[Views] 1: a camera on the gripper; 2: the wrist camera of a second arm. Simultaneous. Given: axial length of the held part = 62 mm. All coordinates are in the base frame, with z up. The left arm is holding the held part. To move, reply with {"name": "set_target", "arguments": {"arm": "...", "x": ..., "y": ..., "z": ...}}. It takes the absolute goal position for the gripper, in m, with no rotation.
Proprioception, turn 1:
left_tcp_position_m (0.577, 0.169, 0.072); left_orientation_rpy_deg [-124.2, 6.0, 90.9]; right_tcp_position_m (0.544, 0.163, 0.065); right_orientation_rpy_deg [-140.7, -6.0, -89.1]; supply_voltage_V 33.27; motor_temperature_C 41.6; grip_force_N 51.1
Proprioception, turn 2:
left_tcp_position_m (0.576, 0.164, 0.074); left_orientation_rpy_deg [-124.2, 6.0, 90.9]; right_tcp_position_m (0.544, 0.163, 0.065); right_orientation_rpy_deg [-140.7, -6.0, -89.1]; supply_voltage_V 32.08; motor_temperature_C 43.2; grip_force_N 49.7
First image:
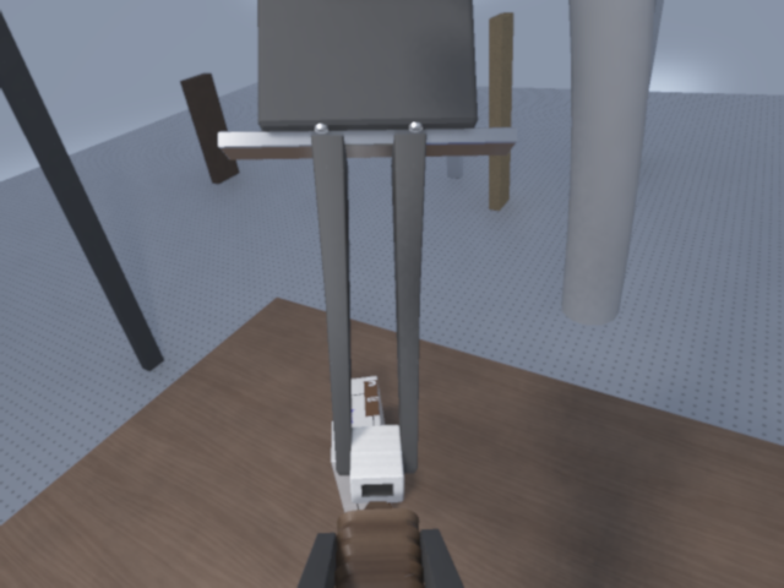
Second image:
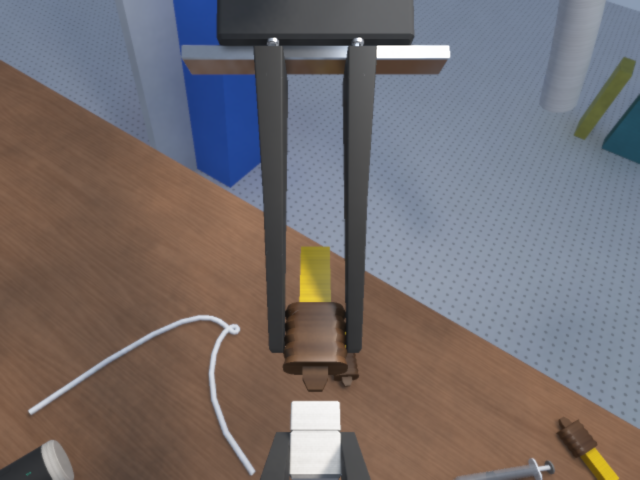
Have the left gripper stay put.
{"name": "set_target", "arguments": {"arm": "left", "x": 0.576, "y": 0.164, "z": 0.074}}
